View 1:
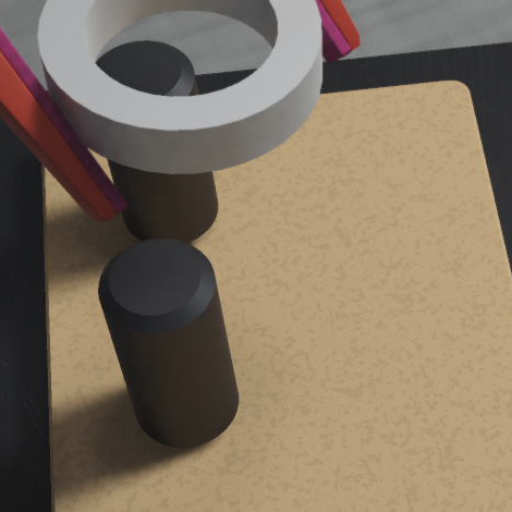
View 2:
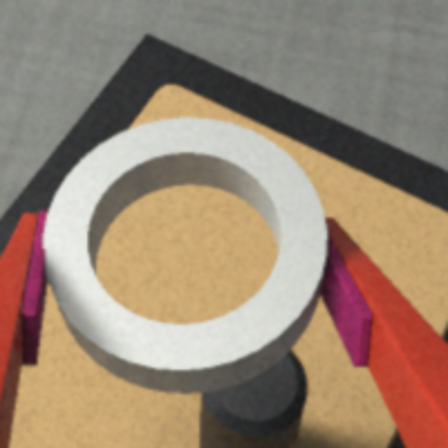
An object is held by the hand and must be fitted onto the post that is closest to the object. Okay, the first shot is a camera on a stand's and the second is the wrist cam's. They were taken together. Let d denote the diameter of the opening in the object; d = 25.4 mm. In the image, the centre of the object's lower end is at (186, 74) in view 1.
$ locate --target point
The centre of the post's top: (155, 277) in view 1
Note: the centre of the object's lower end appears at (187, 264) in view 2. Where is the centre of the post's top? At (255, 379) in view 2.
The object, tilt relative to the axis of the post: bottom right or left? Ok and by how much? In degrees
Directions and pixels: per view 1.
3° left
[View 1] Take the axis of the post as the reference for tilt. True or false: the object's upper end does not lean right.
false
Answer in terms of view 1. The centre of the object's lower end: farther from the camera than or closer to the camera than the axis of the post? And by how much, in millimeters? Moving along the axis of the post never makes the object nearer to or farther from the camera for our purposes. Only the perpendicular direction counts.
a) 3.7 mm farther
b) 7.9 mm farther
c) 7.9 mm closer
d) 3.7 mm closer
a
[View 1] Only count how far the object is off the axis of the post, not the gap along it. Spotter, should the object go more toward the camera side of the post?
Yes
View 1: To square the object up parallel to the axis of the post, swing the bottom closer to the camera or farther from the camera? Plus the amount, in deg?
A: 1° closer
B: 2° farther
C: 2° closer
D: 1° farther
B
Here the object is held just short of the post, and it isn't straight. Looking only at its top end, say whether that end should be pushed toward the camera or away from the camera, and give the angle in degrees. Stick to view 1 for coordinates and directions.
Toward the camera, 2°
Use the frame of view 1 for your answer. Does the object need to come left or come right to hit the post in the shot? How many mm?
Left, 10.7 mm
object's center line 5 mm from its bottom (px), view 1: (184, 47)
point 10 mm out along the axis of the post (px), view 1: (145, 239)
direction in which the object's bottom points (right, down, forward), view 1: [-0.10, 0.59, 0.80]
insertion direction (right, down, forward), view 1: [-0.05, 0.55, 0.83]
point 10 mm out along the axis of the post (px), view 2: (258, 356)
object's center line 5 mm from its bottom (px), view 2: (185, 247)
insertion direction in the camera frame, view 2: [0.02, 0.56, 0.83]
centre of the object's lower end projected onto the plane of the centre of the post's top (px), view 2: (187, 372)
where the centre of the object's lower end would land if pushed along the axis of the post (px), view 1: (219, 245)
